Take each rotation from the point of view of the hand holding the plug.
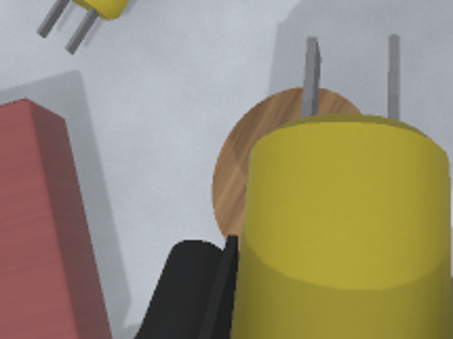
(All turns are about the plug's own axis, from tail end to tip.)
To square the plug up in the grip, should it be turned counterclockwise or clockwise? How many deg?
clockwise, 6°
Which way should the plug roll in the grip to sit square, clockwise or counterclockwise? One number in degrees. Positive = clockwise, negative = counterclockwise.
6
